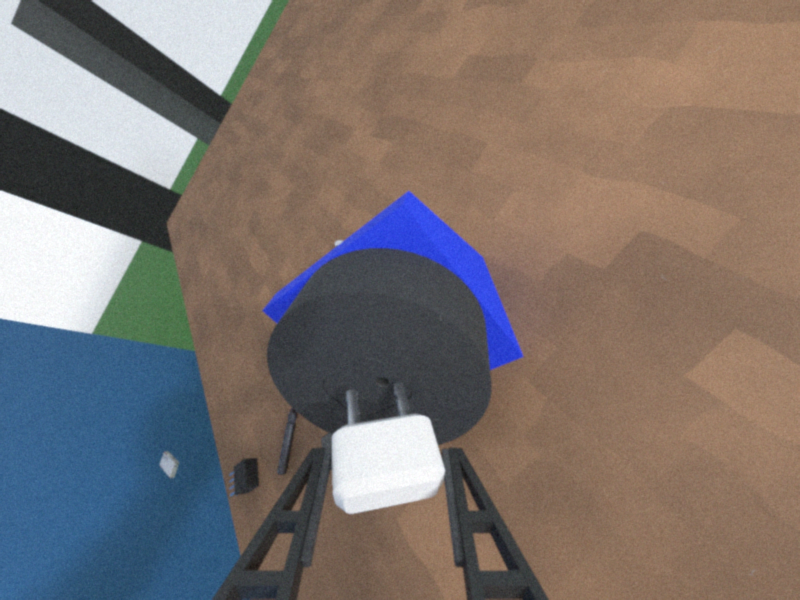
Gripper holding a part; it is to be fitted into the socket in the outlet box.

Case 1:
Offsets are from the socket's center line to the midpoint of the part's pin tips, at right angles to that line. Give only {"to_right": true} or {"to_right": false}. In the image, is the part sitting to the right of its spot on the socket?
{"to_right": true}

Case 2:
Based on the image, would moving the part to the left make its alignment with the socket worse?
No

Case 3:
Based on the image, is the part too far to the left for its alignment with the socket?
No

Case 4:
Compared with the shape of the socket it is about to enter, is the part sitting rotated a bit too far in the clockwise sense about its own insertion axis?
Yes

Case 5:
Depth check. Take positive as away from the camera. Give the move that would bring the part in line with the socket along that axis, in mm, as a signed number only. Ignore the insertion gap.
+7.2

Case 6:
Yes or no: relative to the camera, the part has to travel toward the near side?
No

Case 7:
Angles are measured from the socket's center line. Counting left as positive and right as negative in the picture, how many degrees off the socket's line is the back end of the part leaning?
-18.7°

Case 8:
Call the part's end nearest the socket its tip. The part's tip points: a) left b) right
a

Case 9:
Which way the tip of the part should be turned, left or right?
It should be turned to the right.
